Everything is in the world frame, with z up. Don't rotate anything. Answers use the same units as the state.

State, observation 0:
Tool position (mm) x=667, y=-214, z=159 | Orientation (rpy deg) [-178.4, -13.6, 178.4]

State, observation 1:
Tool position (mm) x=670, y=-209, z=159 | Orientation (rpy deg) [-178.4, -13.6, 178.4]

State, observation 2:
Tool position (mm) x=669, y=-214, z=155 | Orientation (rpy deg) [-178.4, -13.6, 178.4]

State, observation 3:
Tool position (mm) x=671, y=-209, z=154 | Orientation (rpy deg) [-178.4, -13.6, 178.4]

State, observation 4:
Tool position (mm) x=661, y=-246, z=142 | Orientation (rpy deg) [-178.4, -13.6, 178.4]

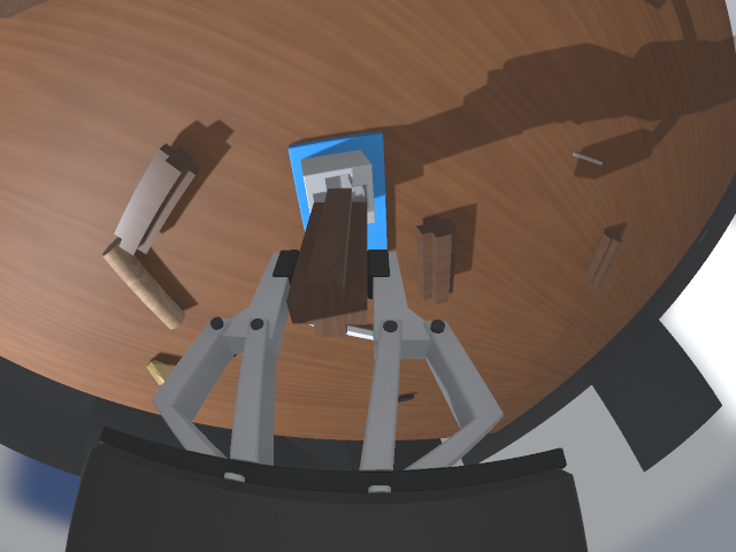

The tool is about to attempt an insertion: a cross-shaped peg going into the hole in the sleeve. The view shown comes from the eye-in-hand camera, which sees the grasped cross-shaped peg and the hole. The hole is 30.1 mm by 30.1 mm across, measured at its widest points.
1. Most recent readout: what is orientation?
[-178.4, -13.6, 178.4]

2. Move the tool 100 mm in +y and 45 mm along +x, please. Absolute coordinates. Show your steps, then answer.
Now at x=661, y=-246, z=142
Move by x=45, y=100, z=0
x: 661 + 45 = 706
y: -246 + 100 = -146
z: 142 + 0 = 142
So: x=706, y=-146, z=142

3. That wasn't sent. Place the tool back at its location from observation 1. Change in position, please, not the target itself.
x=9, y=37, z=17

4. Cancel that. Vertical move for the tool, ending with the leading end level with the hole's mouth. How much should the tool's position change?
x=0, y=0, z=-13
